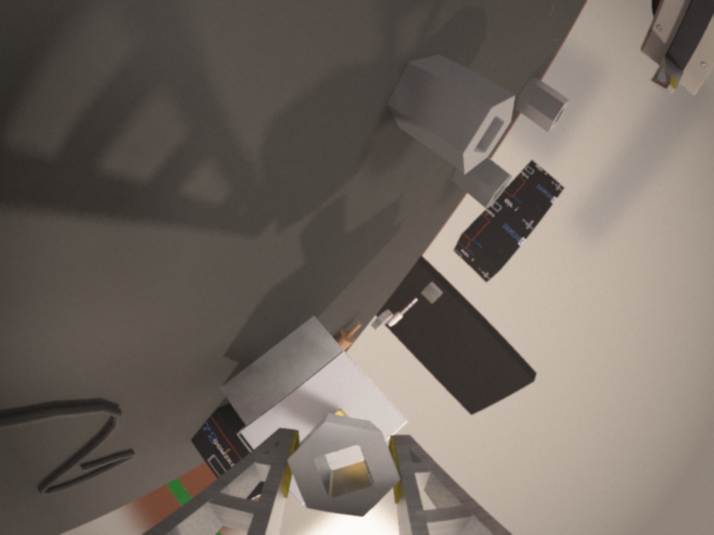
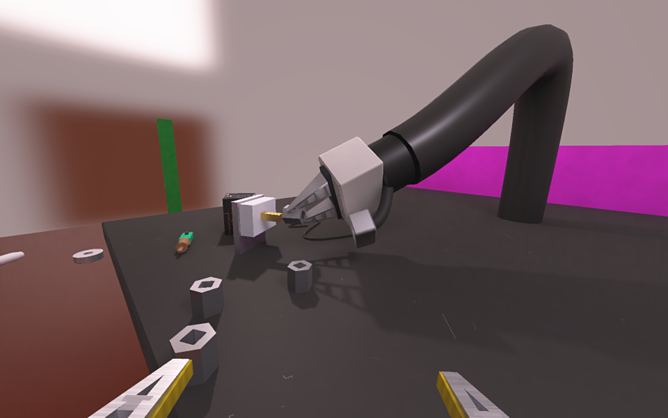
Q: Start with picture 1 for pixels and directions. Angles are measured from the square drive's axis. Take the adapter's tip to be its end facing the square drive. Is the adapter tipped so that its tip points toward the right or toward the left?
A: Its tip points toward the left.
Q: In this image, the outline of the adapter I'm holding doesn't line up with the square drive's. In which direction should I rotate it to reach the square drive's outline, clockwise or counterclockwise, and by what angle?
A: Counterclockwise, 22°.
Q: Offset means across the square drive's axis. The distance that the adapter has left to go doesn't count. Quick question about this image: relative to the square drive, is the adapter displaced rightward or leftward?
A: It's displaced rightward.
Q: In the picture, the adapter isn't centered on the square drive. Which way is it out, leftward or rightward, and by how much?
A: Rightward, 1 mm
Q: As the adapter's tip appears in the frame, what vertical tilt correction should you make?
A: Tip tilted down
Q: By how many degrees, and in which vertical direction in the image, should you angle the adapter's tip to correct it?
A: 2° down
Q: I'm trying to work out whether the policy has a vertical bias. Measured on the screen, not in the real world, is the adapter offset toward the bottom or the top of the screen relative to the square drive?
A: Bottom
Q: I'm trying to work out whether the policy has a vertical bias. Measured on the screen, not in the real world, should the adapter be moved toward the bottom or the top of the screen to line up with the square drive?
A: Top
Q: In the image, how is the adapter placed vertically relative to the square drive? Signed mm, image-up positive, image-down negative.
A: -5 mm
